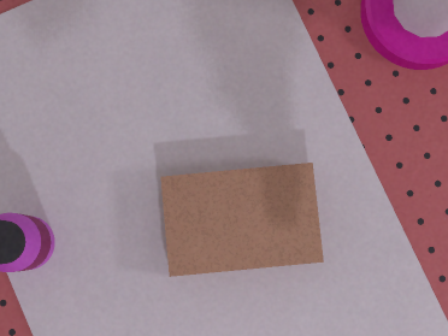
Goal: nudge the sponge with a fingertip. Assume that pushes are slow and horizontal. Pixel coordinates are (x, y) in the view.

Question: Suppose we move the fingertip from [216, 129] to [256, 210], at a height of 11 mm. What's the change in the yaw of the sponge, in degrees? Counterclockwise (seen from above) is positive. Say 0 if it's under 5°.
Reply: -20

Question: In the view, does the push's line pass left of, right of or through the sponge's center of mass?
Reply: Right of it

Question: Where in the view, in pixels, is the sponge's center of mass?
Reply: [240, 219]

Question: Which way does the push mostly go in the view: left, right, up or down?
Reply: down
